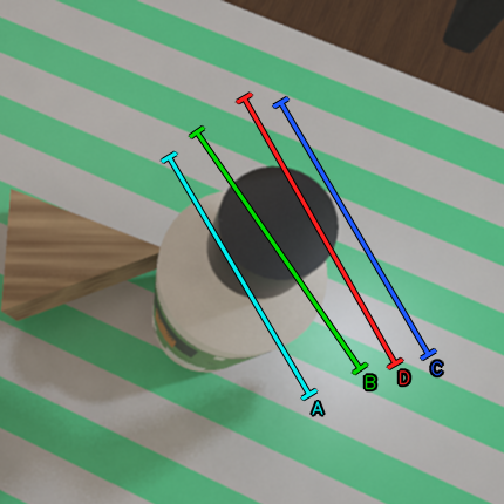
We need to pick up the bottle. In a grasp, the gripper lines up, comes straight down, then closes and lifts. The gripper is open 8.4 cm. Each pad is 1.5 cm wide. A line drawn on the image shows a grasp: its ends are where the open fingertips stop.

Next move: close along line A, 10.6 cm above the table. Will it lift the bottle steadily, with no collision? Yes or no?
Yes
